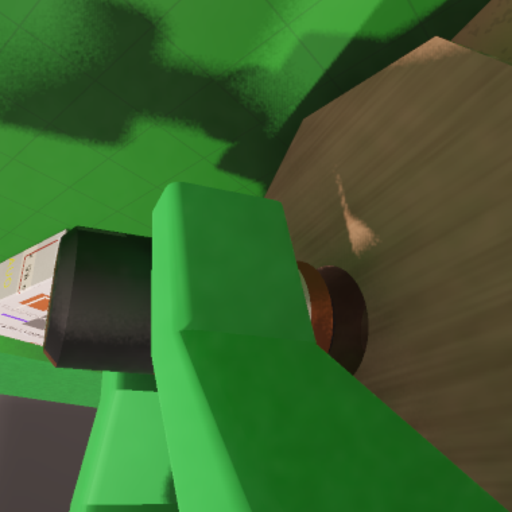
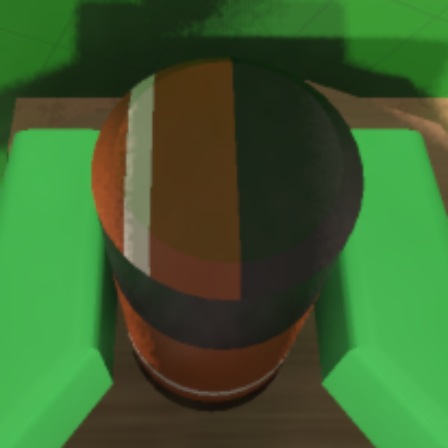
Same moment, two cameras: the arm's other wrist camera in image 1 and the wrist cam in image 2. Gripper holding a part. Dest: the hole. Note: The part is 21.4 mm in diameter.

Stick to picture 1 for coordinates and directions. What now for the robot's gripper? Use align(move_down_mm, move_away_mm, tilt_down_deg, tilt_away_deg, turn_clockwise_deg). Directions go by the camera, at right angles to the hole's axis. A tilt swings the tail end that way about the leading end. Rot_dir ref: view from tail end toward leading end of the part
align(0.0, 0.0, 0, 0, 0)
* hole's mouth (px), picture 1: (324, 324)
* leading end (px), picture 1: (302, 322)
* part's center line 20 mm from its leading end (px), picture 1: (198, 309)
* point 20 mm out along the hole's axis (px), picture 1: (223, 312)
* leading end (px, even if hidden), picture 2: (210, 317)
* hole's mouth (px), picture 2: (209, 326)
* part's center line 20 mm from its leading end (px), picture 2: (216, 263)
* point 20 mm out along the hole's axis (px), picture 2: (214, 278)
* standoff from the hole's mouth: 4.5 mm
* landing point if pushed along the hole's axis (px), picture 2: (209, 326)
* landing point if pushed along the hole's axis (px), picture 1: (324, 324)

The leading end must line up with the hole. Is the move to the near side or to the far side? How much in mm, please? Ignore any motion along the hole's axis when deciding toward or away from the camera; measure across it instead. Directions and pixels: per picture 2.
0.0 mm
